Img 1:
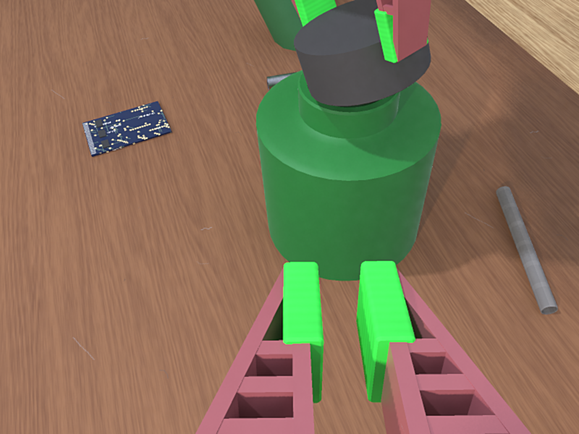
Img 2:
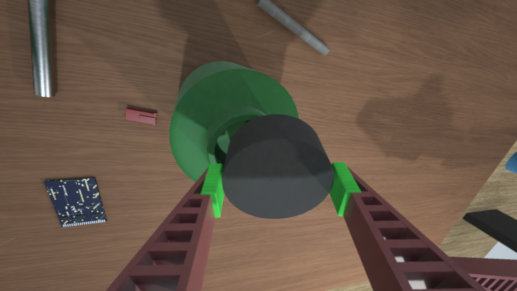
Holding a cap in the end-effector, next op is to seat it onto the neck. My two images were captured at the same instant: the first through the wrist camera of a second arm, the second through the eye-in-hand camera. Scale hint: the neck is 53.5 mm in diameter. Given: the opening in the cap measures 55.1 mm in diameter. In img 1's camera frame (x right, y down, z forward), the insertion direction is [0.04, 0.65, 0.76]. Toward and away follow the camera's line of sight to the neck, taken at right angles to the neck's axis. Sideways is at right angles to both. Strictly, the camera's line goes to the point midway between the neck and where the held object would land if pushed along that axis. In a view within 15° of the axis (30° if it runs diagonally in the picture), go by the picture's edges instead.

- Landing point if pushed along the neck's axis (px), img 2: (267, 147)
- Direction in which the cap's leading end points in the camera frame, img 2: [-0.01, -0.57, 0.82]
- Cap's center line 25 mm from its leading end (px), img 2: (277, 184)
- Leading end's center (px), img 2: (274, 156)
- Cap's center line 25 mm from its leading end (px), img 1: (356, 23)
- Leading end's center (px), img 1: (368, 72)

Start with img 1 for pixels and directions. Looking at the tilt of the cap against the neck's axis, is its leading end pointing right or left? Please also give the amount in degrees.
Right, 17°
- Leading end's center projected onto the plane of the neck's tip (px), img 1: (366, 94)
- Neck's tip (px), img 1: (348, 81)
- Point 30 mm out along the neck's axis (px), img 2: (260, 175)
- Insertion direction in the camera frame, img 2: [-0.29, -0.42, 0.86]

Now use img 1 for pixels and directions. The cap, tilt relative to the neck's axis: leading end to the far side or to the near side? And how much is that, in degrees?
Near side, 8°

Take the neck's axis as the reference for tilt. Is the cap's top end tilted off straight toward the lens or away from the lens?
Away from the lens, 8 degrees.

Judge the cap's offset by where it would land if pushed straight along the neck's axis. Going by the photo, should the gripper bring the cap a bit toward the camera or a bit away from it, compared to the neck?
A bit away from the camera, 11.3 mm.
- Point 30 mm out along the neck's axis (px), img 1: (351, 27)
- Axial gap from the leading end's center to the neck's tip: 13.2 mm
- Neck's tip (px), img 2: (247, 151)
